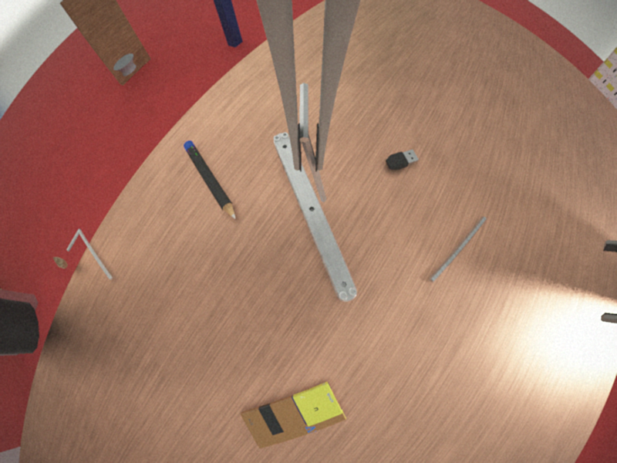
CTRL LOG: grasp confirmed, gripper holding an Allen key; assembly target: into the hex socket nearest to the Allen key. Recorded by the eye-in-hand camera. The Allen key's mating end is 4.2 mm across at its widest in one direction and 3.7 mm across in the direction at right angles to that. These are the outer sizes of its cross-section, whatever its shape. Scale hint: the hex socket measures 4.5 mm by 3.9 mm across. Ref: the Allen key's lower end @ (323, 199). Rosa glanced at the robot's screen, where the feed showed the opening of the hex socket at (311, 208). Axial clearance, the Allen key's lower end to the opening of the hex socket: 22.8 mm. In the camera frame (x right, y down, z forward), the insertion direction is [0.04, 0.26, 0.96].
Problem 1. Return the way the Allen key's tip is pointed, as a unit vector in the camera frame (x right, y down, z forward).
[0.15, 0.21, 0.97]
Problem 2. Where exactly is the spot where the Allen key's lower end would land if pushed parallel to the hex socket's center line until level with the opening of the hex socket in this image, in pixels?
(323, 210)
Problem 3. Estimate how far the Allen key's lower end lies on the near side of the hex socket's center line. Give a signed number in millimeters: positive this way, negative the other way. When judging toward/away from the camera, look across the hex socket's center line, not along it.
2
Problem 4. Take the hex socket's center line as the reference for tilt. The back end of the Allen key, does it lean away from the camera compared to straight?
No
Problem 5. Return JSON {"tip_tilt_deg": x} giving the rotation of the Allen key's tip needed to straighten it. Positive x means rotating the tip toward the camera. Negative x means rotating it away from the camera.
{"tip_tilt_deg": 3}
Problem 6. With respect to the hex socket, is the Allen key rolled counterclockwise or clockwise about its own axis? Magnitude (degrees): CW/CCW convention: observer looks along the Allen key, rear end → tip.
Can't tell exactly from this view: somewhere between 31 degrees clockwise and 15 degrees counterclockwise. I'd look again from closer, or from another side.
